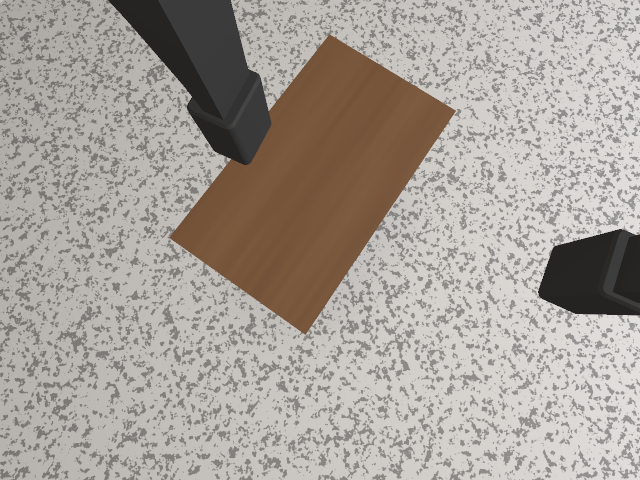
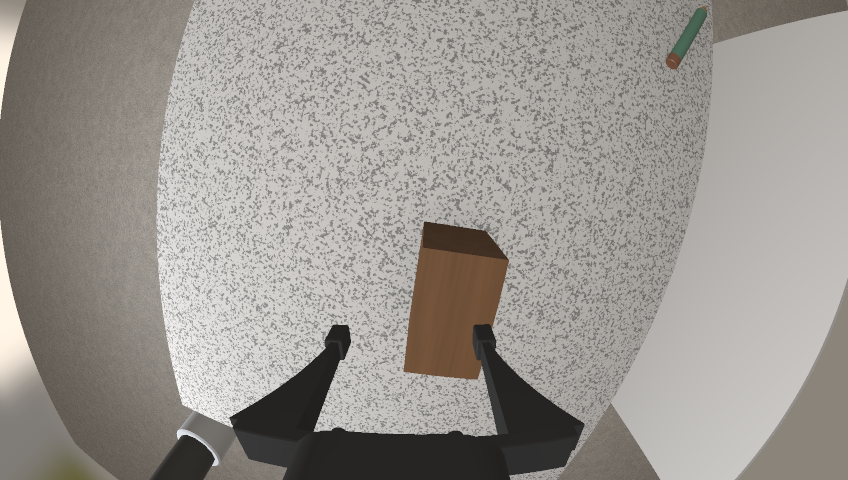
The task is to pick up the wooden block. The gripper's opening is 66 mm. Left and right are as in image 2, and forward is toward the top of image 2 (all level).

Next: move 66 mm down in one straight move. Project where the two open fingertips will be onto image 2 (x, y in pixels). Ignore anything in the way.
(370, 288) and (460, 287)

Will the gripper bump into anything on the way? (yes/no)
yes
